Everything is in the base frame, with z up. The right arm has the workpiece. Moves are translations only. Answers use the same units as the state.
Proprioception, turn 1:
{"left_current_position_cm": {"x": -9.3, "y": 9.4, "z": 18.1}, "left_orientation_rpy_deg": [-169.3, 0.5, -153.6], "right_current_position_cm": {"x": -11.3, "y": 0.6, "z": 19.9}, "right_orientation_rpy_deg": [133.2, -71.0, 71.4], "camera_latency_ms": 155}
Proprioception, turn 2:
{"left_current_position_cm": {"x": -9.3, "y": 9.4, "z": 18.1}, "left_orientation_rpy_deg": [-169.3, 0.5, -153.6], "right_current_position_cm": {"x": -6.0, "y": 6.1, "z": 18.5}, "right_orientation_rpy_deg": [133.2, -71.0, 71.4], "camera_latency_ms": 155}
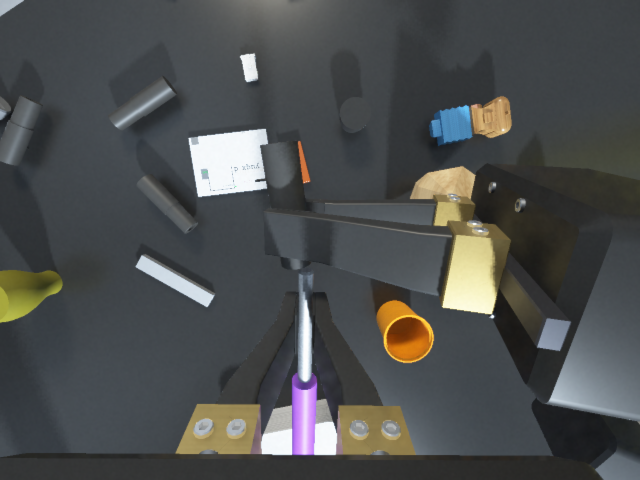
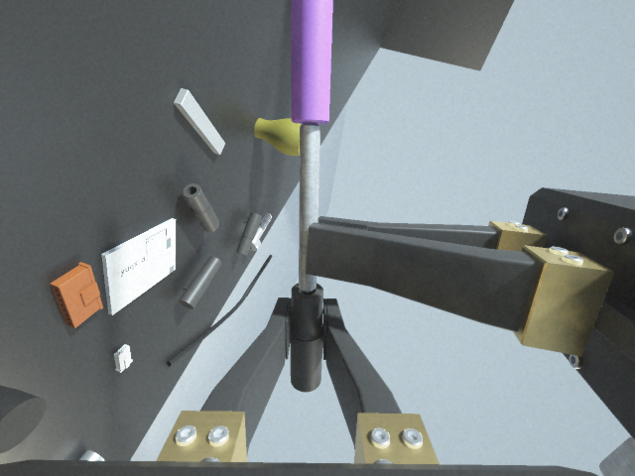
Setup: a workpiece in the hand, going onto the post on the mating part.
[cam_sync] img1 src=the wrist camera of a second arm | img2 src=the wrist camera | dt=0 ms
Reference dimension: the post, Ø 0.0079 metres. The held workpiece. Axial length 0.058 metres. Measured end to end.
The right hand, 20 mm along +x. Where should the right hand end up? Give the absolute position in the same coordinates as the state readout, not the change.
{"x": -4.0, "y": 6.1, "z": 18.5}
